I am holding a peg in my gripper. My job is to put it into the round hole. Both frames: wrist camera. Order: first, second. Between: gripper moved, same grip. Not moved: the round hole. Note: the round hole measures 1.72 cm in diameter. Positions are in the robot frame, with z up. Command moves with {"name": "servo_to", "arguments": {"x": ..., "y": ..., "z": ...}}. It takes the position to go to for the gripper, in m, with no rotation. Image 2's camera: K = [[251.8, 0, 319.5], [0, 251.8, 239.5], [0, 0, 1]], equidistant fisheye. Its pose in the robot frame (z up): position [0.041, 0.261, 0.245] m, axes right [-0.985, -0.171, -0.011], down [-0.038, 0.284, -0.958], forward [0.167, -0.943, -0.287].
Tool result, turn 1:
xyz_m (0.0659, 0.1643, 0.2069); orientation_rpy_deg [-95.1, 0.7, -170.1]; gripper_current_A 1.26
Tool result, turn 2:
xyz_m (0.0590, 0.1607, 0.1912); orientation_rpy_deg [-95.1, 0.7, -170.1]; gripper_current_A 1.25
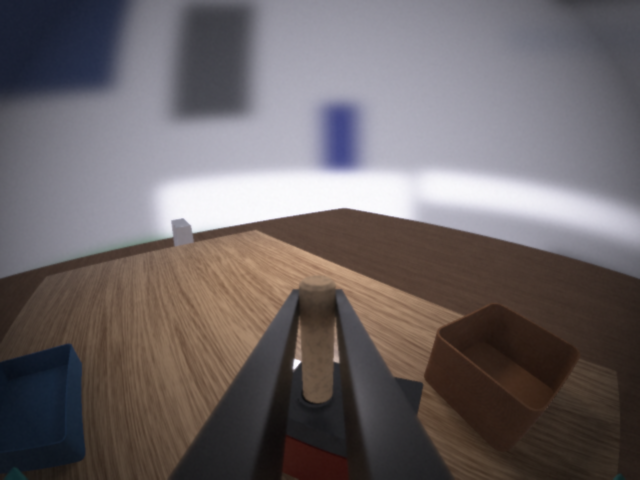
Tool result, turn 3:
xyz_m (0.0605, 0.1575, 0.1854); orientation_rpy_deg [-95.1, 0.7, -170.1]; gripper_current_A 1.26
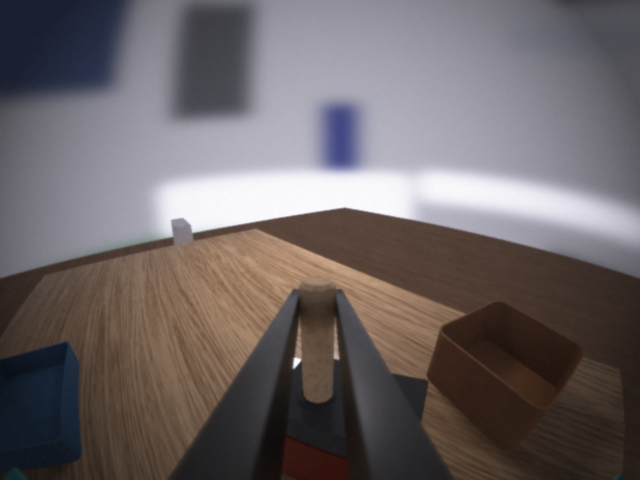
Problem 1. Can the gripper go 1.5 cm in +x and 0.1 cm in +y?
{"name": "servo_to", "arguments": {"x": 0.0755, "y": 0.1585, "z": 0.1854}}
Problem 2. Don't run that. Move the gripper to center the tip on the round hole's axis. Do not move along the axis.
{"name": "servo_to", "arguments": {"x": 0.0620, "y": 0.1542, "z": 0.1854}}
